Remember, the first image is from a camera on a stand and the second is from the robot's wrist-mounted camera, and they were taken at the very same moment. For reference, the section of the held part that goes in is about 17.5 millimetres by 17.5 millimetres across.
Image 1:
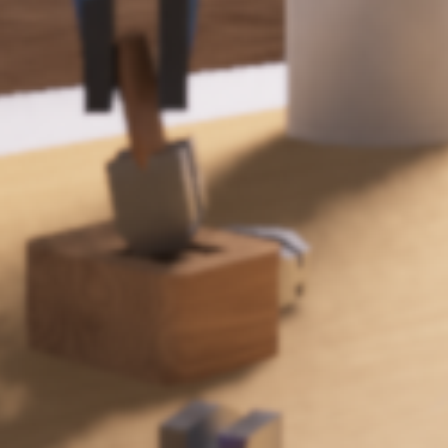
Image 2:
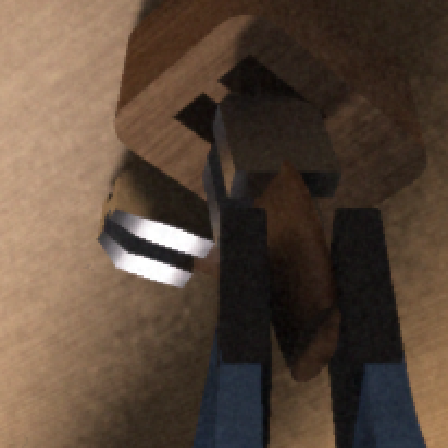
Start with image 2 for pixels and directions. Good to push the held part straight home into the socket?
No. Swing the held part's tail end 10° left, pivoting on its tip. Turn it 34° clockwise, as seen from its tail end. Then guide it straight in.
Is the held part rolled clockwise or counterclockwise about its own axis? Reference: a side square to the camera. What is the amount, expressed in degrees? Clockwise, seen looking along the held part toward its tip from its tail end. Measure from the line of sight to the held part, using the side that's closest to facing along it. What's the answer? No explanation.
Clockwise, 23°
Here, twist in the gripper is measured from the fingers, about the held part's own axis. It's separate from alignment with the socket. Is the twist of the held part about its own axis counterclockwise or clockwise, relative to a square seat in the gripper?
Clockwise
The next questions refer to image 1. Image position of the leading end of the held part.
(166, 245)
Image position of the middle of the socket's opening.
(168, 250)
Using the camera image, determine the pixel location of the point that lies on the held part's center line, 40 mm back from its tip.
(135, 73)
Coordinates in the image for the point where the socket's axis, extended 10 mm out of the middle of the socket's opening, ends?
(168, 207)
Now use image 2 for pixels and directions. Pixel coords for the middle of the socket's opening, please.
(249, 116)
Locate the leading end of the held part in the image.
(252, 119)
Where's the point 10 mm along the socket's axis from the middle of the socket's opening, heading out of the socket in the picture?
(250, 154)
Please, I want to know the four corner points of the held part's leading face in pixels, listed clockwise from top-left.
(227, 94), (288, 96), (275, 142), (216, 141)
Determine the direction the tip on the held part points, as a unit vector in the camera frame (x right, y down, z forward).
[-0.17, -0.63, 0.75]
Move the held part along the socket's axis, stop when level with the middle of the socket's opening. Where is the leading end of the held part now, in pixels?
(252, 114)
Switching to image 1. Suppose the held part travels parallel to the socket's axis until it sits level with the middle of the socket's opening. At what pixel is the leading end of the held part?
(166, 251)
